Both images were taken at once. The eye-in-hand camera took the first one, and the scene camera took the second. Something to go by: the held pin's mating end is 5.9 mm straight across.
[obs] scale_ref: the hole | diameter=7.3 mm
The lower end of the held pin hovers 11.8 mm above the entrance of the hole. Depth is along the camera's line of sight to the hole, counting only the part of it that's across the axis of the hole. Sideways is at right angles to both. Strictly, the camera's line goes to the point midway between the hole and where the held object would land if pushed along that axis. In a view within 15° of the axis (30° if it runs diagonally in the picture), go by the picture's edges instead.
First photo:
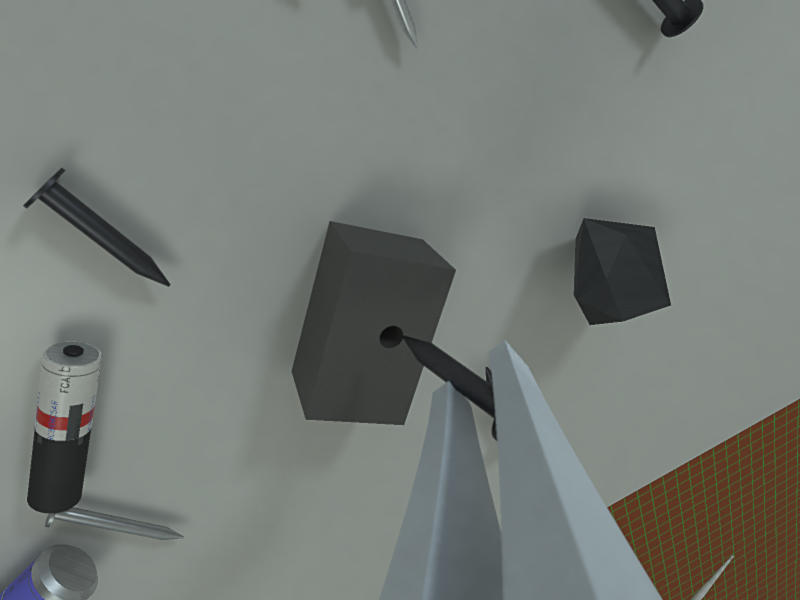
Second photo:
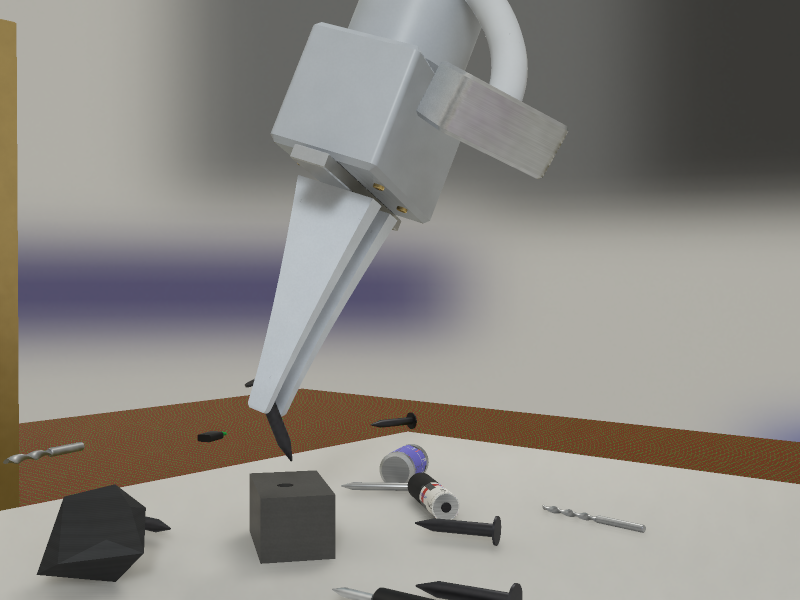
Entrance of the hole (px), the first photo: (391, 337)
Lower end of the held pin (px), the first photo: (403, 336)
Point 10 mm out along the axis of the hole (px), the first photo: (402, 354)
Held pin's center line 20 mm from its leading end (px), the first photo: (456, 374)
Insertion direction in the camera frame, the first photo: [-0.31, -0.40, 0.86]
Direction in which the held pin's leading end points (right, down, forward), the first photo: [-0.63, -0.41, 0.66]
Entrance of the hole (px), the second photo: (285, 485)
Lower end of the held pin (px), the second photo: (291, 461)
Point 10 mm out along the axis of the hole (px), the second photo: (285, 462)
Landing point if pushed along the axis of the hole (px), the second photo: (291, 487)
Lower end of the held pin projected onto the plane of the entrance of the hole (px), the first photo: (390, 317)
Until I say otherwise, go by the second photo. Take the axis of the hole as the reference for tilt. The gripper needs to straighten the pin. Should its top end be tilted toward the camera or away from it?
away
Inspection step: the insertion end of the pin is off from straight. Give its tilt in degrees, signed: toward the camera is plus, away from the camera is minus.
-4°
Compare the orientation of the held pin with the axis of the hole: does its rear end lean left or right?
Left
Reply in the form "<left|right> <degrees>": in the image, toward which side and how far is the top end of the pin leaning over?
left 21
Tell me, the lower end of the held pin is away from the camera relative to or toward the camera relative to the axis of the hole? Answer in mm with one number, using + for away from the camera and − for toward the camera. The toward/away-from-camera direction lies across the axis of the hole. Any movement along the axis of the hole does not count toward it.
-5.7
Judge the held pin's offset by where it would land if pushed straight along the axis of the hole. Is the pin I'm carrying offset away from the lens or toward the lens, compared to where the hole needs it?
It's offset toward the lens.
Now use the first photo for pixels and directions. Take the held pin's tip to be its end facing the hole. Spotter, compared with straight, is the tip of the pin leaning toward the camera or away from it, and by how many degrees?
Toward the camera, 15°
